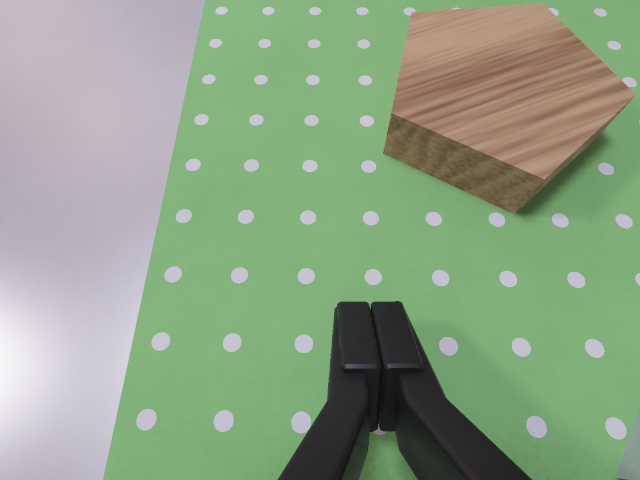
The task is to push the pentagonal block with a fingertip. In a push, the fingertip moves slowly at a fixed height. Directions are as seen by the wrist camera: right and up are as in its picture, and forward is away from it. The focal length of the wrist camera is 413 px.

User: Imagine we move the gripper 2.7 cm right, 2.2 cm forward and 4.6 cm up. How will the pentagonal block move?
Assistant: It slides along with almost no turn.
